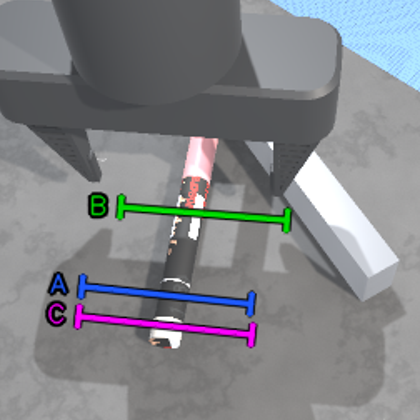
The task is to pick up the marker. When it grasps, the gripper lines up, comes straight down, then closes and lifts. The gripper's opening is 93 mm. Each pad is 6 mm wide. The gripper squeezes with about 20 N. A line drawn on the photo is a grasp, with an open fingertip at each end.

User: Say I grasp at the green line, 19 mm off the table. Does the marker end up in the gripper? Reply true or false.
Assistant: false
